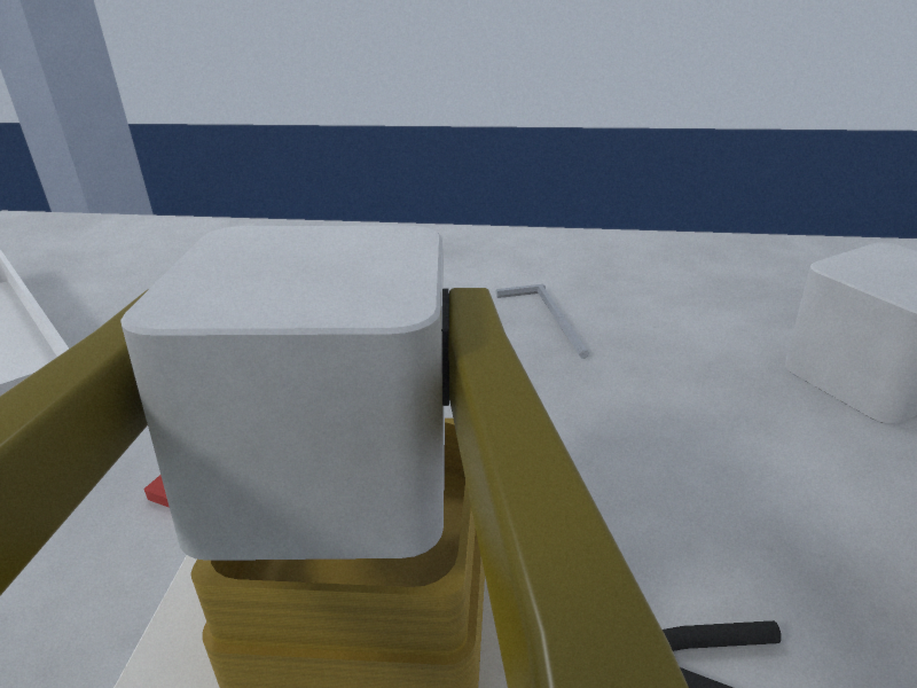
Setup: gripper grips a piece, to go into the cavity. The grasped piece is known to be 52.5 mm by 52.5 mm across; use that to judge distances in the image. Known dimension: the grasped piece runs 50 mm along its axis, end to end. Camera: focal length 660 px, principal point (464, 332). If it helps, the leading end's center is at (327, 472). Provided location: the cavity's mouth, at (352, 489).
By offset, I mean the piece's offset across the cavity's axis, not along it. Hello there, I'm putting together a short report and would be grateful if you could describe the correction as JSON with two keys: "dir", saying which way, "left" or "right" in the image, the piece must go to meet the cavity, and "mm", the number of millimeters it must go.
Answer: {"dir": "right", "mm": 4.9}
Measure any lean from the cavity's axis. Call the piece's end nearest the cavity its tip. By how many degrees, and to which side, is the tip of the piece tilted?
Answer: 2° to the left
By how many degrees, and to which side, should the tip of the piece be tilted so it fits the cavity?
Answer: 2° to the right
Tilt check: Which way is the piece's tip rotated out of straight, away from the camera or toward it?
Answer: The tip is rotated 2° toward the camera.
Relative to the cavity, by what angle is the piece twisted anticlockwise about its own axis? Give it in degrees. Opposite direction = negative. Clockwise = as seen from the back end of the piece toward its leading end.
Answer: 5
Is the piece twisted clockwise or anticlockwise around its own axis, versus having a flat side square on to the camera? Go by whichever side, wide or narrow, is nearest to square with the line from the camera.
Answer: Clockwise
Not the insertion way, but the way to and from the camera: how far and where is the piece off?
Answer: 5.7 mm too close to the camera
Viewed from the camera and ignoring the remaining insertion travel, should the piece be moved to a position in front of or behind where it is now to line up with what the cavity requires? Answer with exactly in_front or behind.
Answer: behind
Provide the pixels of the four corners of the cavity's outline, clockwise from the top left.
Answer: (278, 417), (471, 422), (454, 589), (196, 577)
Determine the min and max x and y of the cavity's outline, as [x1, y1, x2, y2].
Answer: [196, 417, 471, 589]
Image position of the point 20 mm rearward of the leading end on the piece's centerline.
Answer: (319, 398)
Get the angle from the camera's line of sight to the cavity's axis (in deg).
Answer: 47
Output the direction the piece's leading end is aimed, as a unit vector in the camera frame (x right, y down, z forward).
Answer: [0.00, 0.89, 0.46]
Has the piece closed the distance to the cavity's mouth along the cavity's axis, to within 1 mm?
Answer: No
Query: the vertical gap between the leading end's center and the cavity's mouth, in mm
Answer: 11.7
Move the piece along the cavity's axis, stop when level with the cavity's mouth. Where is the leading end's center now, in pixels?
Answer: (334, 510)
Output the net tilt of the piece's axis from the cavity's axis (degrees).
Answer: 3
